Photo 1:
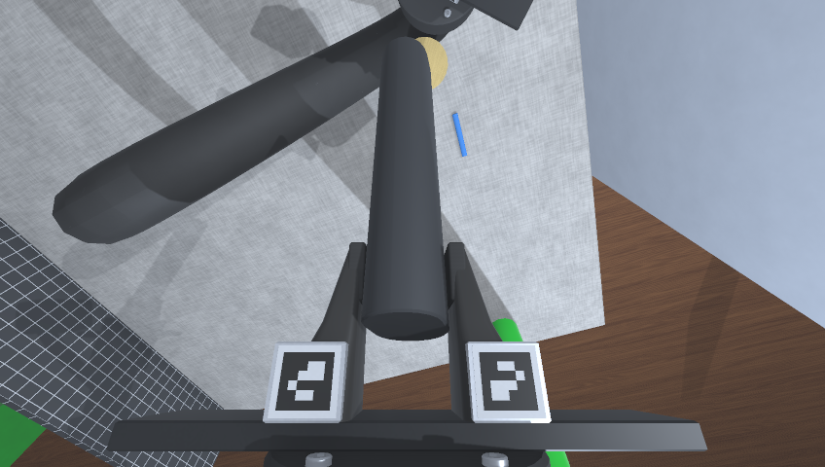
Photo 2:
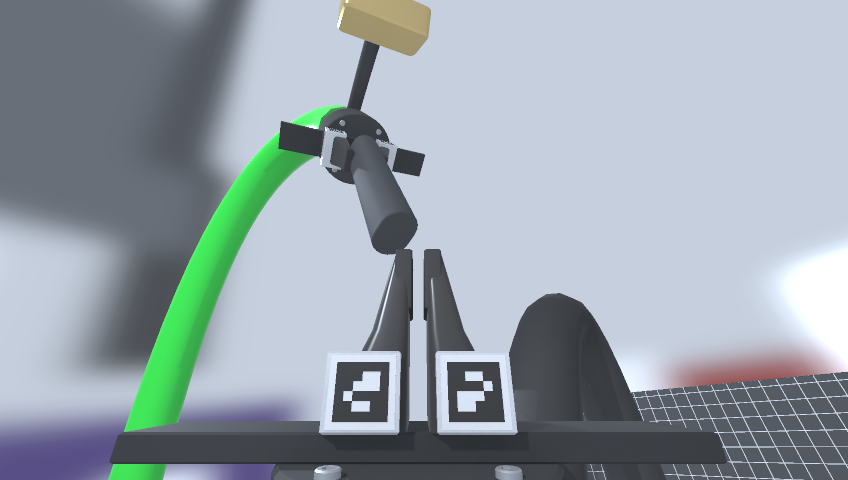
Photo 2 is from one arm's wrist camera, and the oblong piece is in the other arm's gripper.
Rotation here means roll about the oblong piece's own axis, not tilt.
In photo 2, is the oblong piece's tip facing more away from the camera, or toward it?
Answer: toward
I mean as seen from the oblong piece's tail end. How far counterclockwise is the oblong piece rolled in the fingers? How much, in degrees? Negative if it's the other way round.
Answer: +15.4
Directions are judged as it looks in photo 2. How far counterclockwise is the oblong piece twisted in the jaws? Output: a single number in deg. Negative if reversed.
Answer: -15.4
